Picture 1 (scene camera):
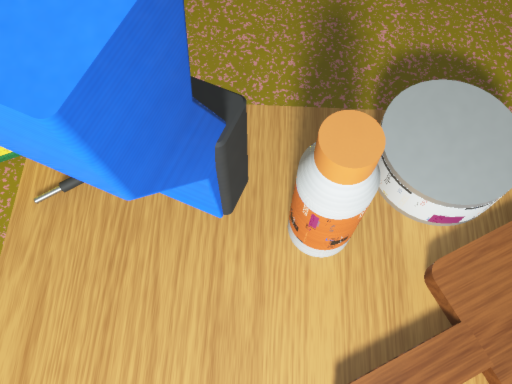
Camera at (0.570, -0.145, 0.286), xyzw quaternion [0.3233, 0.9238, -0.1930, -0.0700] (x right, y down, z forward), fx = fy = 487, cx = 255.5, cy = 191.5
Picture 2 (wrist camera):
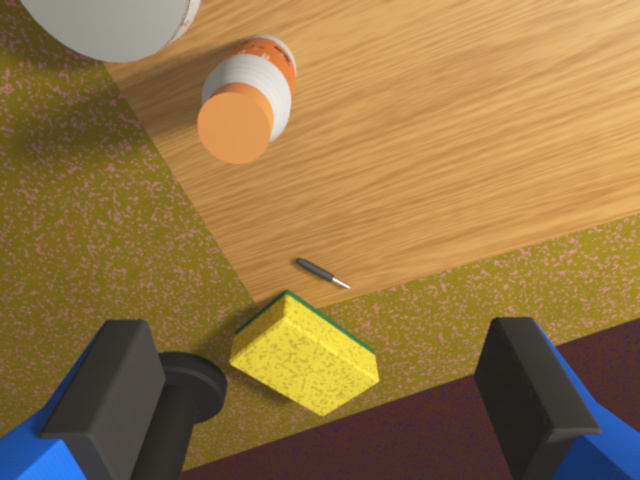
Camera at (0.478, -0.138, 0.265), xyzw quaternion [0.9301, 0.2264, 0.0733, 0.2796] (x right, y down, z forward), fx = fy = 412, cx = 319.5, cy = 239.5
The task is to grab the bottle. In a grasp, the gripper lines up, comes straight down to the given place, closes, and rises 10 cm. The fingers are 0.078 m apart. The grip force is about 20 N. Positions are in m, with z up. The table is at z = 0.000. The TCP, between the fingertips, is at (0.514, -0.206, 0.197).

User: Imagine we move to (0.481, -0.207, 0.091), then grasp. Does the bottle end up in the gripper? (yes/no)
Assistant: yes
